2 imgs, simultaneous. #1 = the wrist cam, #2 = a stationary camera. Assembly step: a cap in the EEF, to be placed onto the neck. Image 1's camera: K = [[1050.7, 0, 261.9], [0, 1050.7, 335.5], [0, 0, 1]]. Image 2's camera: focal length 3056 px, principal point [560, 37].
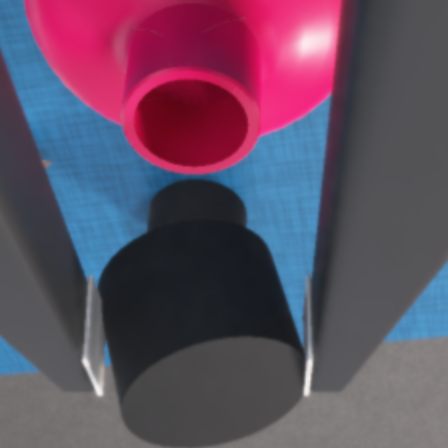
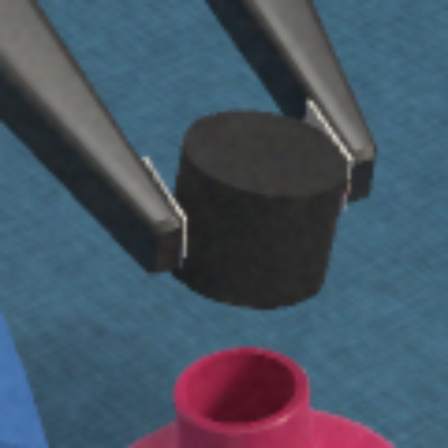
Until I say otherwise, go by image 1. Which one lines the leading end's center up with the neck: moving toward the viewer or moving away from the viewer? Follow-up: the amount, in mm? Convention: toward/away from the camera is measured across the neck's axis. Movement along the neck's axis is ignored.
5.7 mm toward

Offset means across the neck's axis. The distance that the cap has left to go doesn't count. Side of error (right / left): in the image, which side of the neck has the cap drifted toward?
Right

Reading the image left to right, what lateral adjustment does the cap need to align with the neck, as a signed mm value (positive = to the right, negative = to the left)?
-0.8 mm

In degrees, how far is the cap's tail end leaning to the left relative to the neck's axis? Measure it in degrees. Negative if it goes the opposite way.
-14

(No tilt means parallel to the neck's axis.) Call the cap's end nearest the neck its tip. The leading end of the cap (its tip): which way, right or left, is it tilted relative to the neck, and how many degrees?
Left, 14°
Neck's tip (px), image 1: [191, 124]
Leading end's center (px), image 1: [186, 280]
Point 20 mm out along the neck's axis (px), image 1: [186, 198]
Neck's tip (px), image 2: [240, 388]
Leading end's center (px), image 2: [244, 264]
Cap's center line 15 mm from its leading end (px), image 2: [257, 198]
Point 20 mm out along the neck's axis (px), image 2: [234, 309]
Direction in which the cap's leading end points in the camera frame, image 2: [-0.21, 0.87, 0.44]
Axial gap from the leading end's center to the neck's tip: 34.5 mm
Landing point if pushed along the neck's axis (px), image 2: [255, 403]
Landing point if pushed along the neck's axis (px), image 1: [193, 147]

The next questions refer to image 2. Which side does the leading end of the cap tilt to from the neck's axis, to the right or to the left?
Left

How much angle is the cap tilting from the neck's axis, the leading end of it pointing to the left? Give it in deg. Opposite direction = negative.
13
